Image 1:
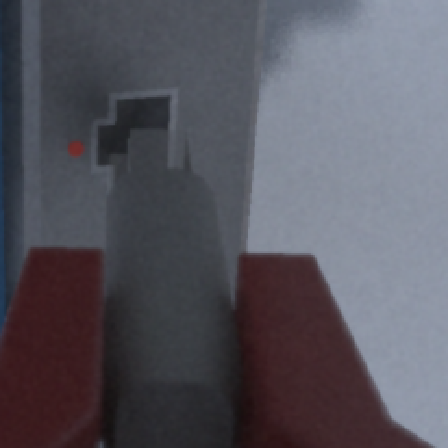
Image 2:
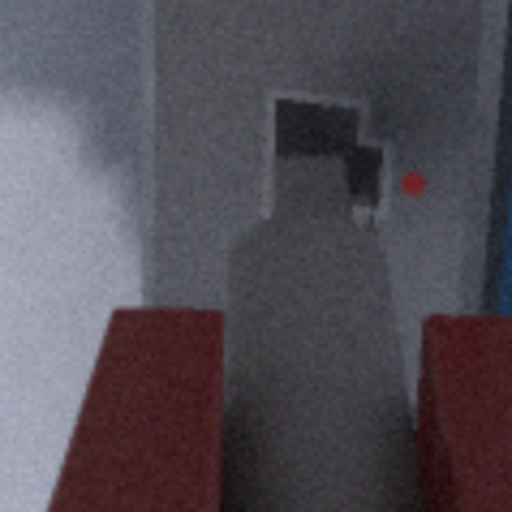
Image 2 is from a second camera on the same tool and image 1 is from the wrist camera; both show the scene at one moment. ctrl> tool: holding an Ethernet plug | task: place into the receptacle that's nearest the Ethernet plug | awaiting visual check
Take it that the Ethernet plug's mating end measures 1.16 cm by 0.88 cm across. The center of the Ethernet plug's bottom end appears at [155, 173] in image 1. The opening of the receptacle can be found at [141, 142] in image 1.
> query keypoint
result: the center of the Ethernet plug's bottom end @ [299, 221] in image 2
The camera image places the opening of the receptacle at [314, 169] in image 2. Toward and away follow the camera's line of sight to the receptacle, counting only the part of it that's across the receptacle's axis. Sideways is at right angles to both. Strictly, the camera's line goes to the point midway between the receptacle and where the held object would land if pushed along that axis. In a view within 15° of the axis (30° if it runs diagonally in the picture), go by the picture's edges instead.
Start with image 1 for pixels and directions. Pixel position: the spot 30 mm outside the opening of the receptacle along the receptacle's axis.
[225, 256]

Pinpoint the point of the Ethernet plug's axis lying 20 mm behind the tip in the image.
[161, 257]

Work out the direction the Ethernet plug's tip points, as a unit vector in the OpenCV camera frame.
[0.03, -0.41, 0.91]

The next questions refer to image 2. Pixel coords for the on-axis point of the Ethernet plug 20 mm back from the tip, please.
[307, 347]

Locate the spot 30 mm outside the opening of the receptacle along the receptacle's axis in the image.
[211, 336]

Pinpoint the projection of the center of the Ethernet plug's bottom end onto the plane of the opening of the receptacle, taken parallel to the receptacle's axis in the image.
[328, 173]

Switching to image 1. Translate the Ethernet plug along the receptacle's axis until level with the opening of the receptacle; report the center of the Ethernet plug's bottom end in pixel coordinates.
[132, 141]

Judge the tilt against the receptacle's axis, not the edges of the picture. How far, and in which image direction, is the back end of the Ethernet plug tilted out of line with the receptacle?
15.9° to the left

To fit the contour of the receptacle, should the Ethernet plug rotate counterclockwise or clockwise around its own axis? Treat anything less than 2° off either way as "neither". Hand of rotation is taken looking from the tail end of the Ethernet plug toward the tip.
neither

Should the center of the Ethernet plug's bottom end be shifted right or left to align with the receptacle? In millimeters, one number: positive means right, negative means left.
1.2

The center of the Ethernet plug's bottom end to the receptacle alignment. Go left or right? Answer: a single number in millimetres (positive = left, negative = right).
-1.2
